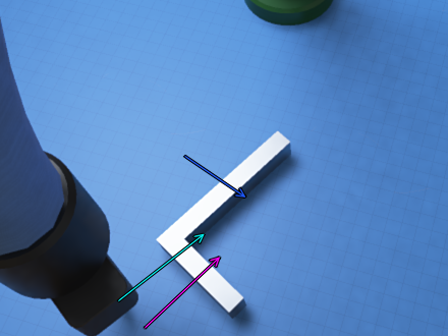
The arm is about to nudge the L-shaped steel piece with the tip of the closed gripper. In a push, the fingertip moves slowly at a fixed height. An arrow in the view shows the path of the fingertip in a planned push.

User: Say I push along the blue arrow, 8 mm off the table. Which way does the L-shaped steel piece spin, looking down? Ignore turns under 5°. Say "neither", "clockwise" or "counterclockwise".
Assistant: clockwise

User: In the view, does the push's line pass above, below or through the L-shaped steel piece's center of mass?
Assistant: Above it

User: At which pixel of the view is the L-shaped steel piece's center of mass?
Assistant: (221, 221)

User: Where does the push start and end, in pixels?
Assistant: From (185, 156) to (244, 196)
